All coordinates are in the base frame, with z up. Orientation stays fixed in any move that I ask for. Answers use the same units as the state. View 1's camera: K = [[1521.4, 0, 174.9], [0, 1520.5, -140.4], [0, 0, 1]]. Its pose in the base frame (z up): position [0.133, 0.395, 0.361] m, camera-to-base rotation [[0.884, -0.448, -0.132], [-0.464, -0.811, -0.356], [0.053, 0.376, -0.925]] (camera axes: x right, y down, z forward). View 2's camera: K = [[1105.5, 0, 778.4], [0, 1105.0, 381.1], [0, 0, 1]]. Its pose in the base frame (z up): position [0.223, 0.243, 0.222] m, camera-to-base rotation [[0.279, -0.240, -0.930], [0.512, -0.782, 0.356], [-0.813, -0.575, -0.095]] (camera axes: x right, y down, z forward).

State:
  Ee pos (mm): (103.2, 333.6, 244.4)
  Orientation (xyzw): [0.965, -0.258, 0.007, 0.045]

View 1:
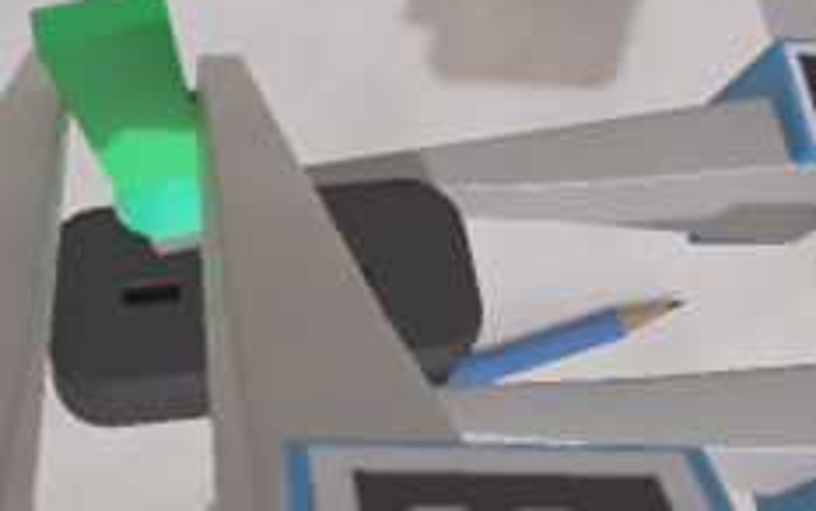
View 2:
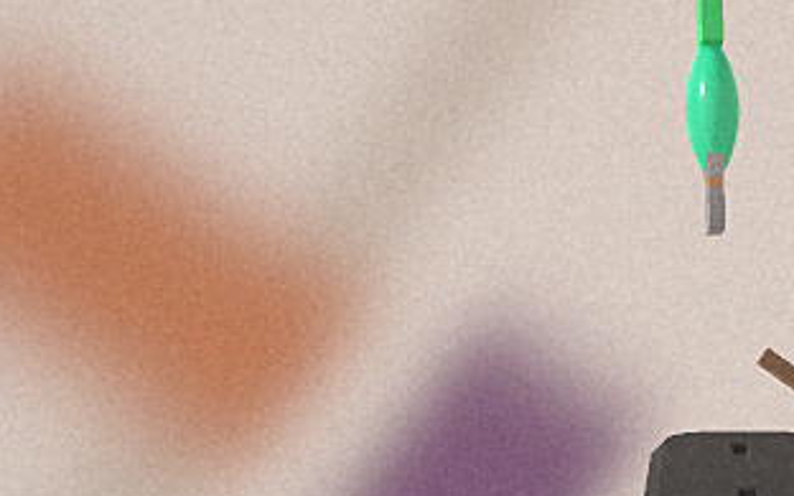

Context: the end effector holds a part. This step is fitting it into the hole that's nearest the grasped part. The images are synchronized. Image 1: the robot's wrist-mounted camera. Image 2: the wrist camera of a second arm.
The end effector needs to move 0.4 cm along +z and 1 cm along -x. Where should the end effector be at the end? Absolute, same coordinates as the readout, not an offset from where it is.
(93.2, 333.6, 248.4)

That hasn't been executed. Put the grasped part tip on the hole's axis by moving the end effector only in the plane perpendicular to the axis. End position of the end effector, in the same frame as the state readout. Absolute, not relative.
(101.4, 336.5, 242.0)
